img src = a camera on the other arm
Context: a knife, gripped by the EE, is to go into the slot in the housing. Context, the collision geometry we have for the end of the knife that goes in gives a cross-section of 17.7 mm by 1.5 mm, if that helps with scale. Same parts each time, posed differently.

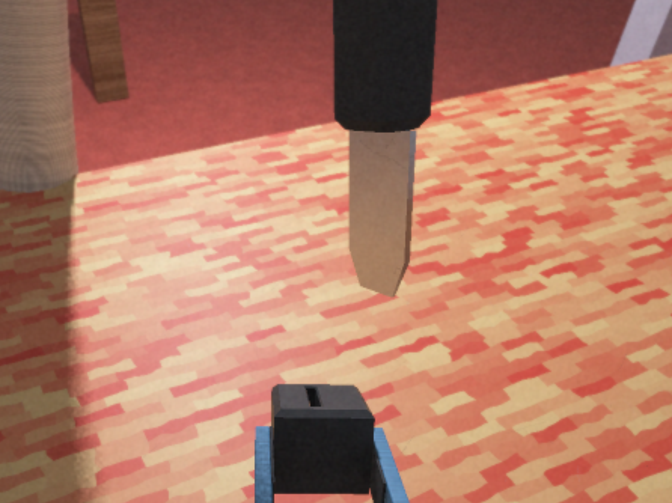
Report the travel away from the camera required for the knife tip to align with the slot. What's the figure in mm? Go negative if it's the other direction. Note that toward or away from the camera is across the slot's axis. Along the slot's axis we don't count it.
21.3
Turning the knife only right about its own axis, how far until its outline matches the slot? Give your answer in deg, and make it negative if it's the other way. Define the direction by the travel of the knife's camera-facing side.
-31
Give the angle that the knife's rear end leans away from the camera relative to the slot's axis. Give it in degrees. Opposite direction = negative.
-12
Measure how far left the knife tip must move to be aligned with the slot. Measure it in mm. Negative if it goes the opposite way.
13.5

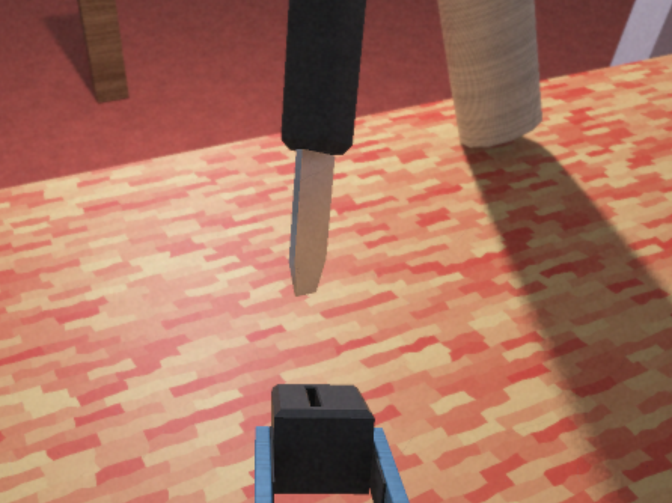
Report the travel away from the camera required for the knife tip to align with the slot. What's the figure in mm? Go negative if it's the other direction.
4.7
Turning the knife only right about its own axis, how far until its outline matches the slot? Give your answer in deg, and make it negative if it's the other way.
30
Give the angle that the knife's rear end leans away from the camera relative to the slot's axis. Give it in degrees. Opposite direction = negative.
-1
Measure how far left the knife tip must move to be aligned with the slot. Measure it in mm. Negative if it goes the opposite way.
-3.0

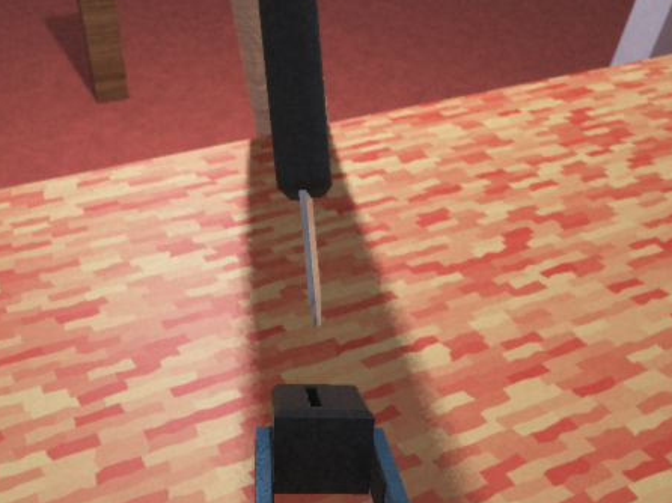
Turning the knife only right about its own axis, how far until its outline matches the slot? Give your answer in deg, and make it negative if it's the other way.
10
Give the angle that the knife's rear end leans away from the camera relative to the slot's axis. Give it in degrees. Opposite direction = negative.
7
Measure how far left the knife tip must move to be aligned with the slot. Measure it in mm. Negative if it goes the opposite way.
0.3

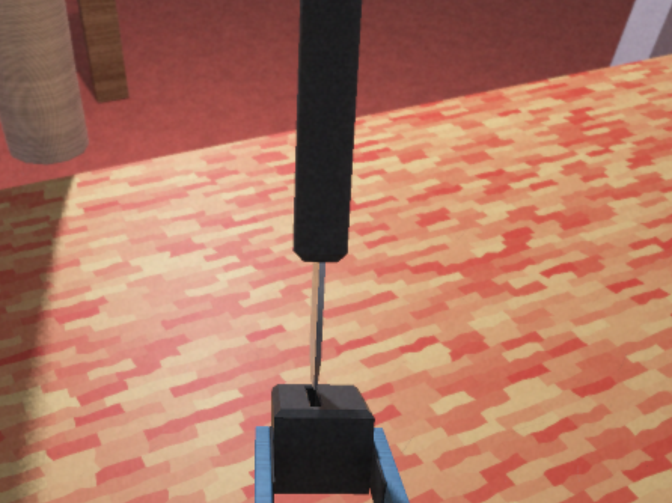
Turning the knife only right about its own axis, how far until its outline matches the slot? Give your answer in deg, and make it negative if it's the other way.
0
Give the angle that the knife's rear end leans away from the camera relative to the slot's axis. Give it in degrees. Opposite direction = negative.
0
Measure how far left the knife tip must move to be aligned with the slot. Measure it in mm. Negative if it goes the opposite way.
0.0
